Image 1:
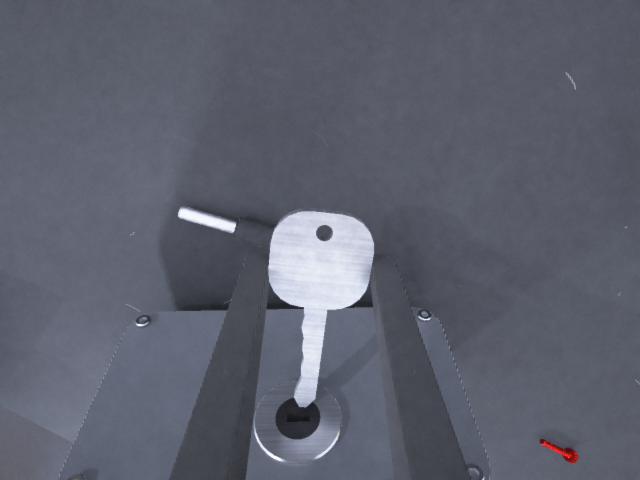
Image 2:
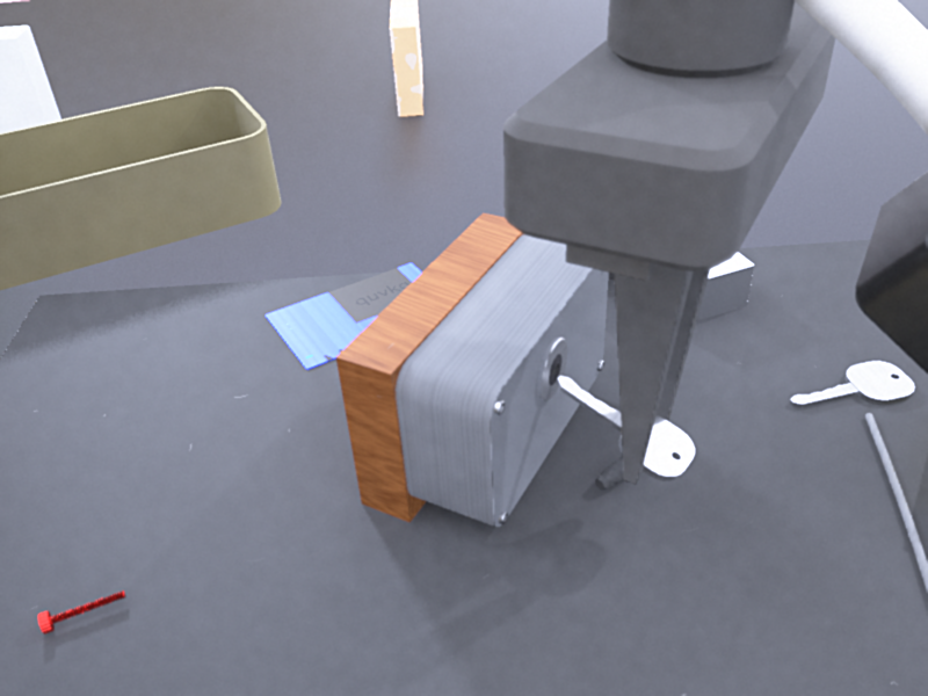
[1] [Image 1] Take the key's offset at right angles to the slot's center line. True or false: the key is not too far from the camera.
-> False

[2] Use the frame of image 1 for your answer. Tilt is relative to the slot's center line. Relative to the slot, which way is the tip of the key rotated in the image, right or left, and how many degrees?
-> Left, 8 degrees

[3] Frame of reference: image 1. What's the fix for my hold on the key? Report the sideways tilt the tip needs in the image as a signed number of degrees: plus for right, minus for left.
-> 8°

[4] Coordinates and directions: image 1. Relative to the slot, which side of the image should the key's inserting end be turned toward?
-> Right

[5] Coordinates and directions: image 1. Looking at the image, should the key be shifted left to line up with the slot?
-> Yes

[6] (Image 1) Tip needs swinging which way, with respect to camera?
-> Away from the camera.
